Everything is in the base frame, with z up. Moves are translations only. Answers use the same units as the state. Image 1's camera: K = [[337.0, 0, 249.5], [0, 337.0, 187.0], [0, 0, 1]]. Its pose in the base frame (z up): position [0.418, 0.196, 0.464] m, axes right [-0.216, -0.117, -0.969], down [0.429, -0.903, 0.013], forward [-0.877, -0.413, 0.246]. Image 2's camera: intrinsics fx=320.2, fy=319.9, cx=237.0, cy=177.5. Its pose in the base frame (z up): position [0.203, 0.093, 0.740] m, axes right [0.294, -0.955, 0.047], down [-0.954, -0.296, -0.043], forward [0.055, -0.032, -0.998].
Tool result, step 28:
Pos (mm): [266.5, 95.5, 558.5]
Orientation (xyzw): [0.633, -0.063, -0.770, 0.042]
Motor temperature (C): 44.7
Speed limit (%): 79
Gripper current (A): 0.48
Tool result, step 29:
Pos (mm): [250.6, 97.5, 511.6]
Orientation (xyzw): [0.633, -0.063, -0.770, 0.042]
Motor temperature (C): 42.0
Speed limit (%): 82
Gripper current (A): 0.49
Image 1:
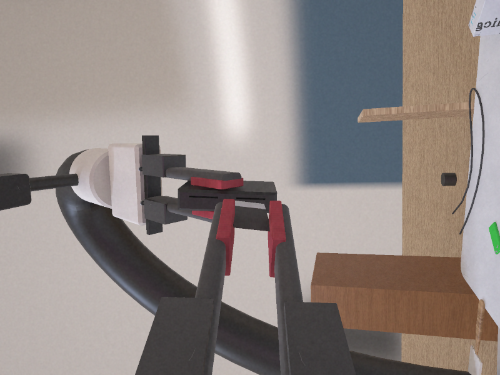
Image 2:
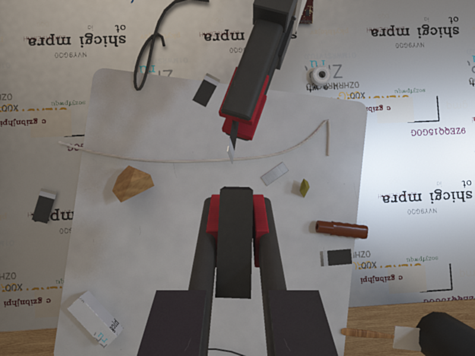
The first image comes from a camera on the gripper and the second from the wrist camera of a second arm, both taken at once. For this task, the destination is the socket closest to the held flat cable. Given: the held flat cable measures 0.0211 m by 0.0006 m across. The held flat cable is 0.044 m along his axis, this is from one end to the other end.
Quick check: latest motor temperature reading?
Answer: 42.0 C

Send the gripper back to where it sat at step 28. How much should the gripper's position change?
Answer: [15.9, -2.0, 46.9]
